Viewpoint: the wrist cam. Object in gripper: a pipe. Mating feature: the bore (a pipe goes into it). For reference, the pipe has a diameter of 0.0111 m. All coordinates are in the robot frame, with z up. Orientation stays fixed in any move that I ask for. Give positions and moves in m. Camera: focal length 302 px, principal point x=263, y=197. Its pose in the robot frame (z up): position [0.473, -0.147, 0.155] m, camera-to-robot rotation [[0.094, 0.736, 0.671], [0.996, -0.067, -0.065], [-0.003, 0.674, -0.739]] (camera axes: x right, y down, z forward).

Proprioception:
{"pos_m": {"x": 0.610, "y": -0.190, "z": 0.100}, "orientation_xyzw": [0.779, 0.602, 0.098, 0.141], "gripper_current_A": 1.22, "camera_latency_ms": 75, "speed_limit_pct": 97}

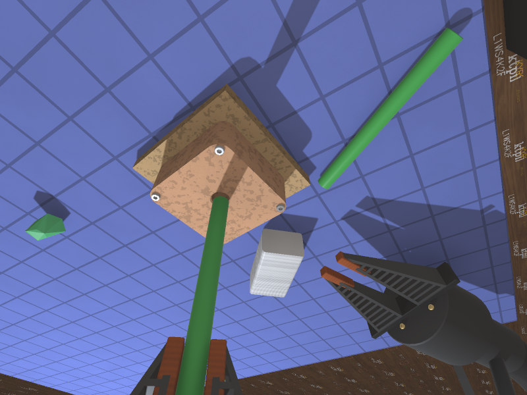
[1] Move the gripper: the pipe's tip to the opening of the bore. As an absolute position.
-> {"x": 0.610, "y": -0.191, "z": 0.097}
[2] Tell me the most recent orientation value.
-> [0.779, 0.602, 0.098, 0.141]
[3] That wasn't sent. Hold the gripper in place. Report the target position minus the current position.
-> {"x": 0.000, "y": 0.000, "z": 0.000}
